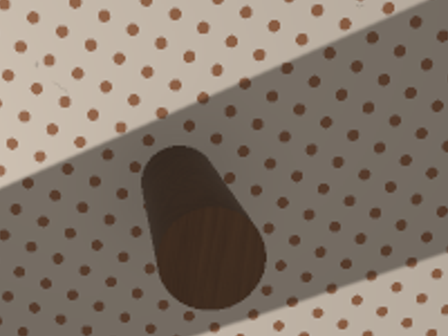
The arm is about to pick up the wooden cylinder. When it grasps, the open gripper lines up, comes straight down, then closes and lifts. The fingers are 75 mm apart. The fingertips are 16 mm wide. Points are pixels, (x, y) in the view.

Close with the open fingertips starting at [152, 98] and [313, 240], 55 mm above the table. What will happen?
A finger catches its edge, and pushes it aside.
